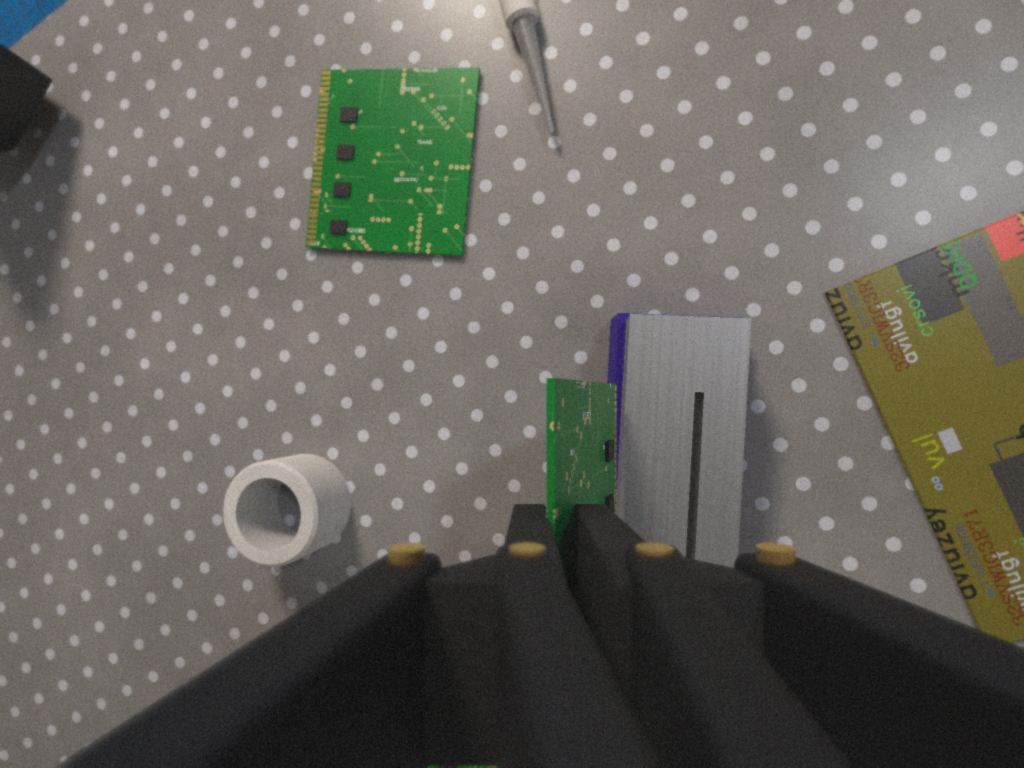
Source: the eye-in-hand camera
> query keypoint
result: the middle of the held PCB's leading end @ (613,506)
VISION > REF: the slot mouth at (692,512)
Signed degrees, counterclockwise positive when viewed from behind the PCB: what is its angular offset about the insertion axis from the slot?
+3.2
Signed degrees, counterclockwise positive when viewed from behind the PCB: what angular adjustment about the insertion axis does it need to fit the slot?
-3.2
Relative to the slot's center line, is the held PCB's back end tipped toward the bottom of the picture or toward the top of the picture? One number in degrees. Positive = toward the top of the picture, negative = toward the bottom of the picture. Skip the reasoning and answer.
0.5
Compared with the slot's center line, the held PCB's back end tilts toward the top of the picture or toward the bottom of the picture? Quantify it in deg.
up, 0.5°
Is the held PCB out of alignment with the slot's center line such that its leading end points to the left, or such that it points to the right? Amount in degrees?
right, 13.0°
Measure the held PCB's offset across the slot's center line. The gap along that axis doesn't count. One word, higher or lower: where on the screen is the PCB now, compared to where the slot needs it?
higher
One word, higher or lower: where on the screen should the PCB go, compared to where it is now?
lower
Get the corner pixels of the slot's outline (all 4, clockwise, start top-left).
(694,393), (704,393), (690,632), (681,631)
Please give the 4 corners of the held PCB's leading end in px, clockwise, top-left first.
(611,388), (616,388), (616,624), (611,624)
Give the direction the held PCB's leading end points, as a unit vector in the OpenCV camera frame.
[0.35, 0.01, 0.94]
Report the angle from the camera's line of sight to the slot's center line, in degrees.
14.5°
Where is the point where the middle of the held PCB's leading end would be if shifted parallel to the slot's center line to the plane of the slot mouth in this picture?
(612,501)
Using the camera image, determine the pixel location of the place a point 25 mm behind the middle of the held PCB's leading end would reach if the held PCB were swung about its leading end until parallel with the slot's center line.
(618,526)
